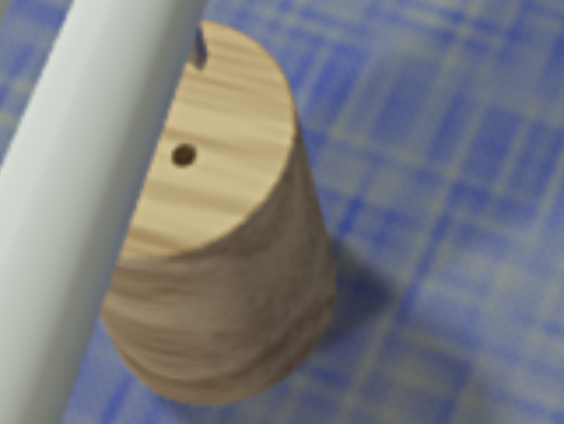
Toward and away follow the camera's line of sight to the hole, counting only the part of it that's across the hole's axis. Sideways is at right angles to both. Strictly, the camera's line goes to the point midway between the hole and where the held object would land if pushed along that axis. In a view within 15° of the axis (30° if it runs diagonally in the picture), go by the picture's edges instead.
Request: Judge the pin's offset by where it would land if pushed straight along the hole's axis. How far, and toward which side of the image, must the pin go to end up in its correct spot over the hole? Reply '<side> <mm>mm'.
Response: left 4.6mm
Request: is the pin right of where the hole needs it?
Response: yes
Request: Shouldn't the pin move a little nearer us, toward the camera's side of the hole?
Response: No
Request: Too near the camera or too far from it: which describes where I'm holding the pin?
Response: Too near the camera.
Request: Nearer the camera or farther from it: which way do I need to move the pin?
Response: Farther from it.
